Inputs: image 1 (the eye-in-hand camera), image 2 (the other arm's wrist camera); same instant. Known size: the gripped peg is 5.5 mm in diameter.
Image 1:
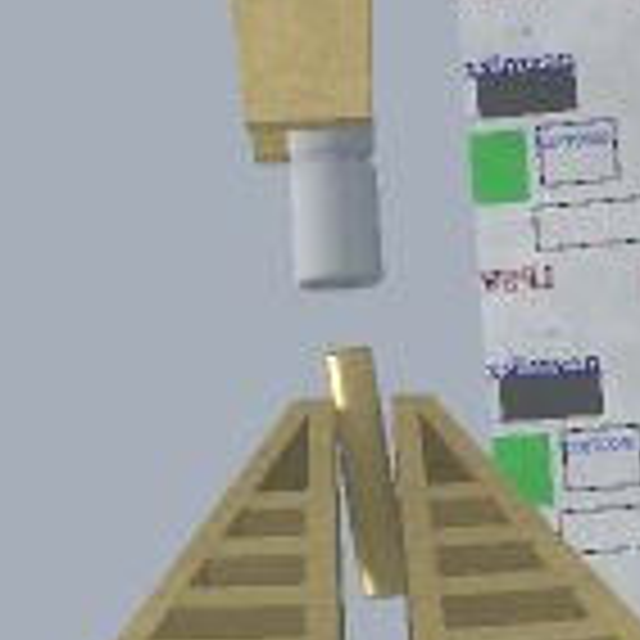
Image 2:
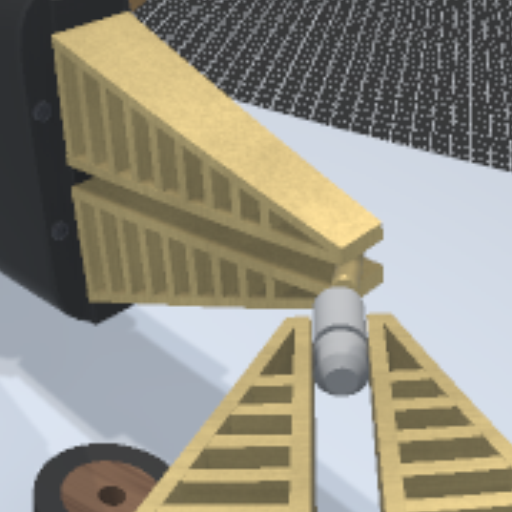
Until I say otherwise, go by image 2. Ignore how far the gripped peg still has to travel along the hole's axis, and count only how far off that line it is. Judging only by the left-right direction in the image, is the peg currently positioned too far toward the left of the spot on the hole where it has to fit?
No
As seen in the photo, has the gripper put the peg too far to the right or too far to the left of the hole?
It has put it too far to the right.
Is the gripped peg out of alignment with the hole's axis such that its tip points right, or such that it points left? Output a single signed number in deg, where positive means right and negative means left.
-7
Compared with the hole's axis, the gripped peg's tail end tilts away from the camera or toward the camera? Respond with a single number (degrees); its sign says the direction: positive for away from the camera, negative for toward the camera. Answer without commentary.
5
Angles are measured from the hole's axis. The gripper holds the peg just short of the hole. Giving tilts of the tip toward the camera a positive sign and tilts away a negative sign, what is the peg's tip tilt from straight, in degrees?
+5°
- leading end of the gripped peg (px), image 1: (347, 348)
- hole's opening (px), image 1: (339, 283)
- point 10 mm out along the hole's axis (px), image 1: (344, 371)
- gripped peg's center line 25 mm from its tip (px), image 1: (382, 566)
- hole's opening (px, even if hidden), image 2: (338, 306)
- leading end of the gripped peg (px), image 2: (344, 288)
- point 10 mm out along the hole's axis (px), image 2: (337, 279)
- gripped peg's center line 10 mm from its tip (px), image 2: (348, 267)
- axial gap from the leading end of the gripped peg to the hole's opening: 7 mm
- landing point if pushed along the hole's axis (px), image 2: (345, 308)
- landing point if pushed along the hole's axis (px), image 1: (343, 285)
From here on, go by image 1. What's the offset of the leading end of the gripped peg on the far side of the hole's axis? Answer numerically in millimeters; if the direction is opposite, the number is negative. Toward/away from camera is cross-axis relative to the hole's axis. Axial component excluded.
1
